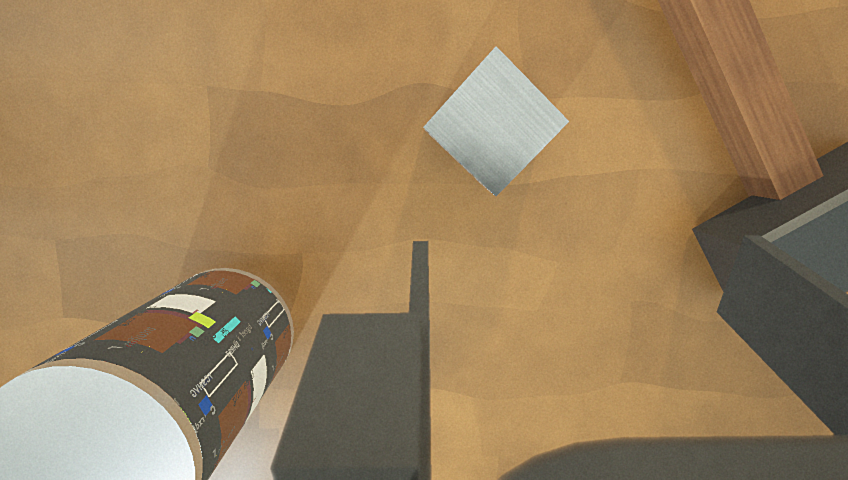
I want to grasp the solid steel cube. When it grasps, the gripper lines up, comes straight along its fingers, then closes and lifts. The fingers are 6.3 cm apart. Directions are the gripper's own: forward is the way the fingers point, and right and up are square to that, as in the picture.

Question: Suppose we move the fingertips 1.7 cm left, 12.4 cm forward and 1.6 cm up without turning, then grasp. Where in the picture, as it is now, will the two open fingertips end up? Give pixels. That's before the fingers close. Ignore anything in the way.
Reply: [389, 98] and [529, 95]

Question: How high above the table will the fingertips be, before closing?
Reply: 3.0 cm

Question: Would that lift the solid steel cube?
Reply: No

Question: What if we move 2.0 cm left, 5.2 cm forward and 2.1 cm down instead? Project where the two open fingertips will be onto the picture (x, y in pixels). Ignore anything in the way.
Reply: [370, 247] and [555, 244]

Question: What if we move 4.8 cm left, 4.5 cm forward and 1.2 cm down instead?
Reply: [280, 236] and [477, 233]
